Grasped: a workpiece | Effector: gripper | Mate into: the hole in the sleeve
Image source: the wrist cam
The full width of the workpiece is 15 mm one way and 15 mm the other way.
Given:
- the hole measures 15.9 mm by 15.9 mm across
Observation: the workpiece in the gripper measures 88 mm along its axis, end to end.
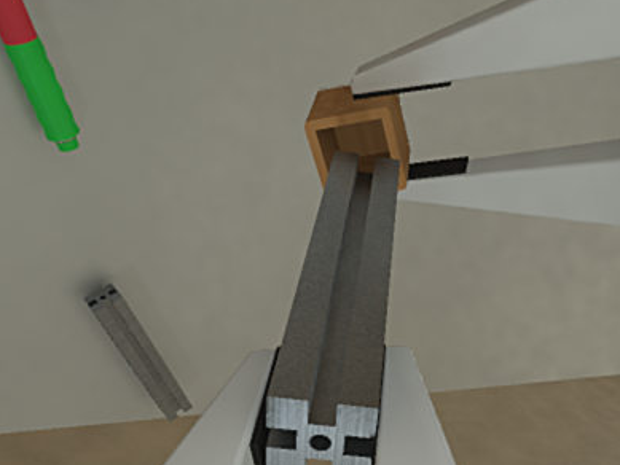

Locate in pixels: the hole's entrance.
(356, 156)
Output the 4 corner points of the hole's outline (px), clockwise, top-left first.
(315, 130), (381, 118), (396, 181), (334, 192)
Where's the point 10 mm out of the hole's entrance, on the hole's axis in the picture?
(352, 174)
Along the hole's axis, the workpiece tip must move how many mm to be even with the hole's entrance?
7.2 mm
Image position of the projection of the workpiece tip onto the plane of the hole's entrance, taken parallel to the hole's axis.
(367, 172)
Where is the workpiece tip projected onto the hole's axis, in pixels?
(354, 169)
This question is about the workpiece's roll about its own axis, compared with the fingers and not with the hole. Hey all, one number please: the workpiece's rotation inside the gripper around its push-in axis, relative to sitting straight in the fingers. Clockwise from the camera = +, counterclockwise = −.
10°
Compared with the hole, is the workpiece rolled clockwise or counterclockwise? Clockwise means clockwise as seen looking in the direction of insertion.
clockwise
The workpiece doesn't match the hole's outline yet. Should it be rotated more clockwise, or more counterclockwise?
It should be rotated more counterclockwise.
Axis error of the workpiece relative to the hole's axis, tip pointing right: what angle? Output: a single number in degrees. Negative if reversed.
0
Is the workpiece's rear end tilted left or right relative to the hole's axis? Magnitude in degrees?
0°
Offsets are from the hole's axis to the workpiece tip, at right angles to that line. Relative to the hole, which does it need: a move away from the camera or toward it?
toward
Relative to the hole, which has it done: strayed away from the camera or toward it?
away
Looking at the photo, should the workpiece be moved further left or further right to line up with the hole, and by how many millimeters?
Further left, 3.2 mm
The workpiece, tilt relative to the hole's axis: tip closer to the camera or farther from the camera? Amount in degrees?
2° farther
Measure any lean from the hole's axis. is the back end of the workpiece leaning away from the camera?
no
